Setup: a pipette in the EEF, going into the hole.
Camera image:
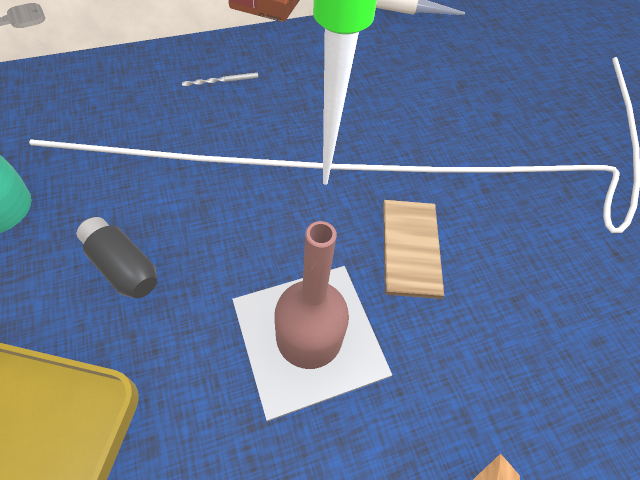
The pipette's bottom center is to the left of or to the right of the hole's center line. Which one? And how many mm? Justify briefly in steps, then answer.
Bottom at (325,182), hole at (321,233)
Gap along the axis ≈ 26.4 mm
Pushed straight in, it lands at (319,234)
Its miss has a component of 1.4 px to the left
Scale that way ≈ 3.1 px/mm
Offset = 1.4 / 3.1 = 0.5 mm
Final answer: 0.5 mm left
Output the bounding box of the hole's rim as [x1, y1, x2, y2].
[309, 223, 332, 243]
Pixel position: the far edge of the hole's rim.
(322,224)
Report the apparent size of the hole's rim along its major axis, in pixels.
23
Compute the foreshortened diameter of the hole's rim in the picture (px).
19
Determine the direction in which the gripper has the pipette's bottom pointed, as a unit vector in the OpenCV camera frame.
[-0.05, 0.52, 0.85]
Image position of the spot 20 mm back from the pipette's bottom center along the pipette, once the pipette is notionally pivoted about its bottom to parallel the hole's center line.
(331,127)
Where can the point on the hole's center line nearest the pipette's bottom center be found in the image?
(327,181)
